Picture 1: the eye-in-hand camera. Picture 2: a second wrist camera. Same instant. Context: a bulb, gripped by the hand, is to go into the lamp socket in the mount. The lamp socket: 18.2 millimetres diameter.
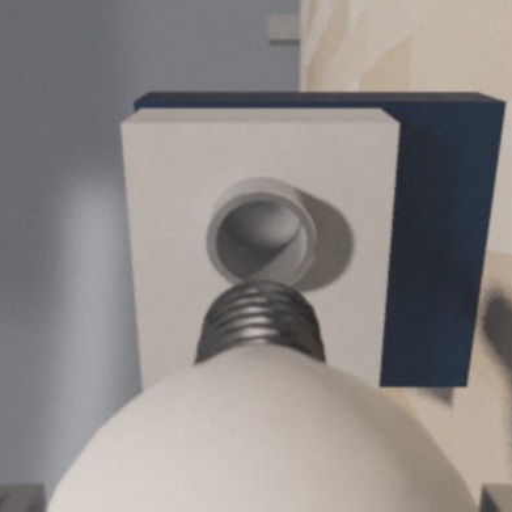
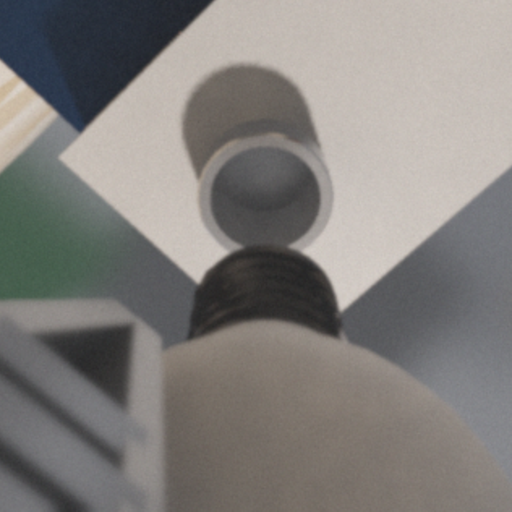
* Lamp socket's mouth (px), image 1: (261, 243)
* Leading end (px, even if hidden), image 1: (260, 330)
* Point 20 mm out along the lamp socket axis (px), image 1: (260, 290)
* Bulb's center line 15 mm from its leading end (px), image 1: (260, 399)
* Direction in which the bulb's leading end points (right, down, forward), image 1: [-0.01, -0.30, 0.95]
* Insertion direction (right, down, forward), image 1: [0.00, -0.31, 0.95]
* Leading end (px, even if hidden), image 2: (266, 307)
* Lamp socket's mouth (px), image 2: (265, 199)
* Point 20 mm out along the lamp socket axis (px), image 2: (267, 253)
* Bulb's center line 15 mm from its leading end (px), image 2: (266, 389)
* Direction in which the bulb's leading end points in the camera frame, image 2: [-0.01, -0.26, 0.97]
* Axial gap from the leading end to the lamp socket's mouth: 33.2 mm
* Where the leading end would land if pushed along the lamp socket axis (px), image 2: (263, 201)
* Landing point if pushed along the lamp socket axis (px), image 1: (261, 241)

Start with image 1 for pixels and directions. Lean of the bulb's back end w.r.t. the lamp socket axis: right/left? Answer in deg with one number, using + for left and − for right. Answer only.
-0.6

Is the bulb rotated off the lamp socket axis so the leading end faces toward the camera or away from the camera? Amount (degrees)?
0.8° away

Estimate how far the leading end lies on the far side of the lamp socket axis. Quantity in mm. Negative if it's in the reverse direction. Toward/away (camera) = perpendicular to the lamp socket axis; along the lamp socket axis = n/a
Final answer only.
-0.5

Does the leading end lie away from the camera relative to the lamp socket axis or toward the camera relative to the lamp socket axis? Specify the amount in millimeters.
0.5 mm toward
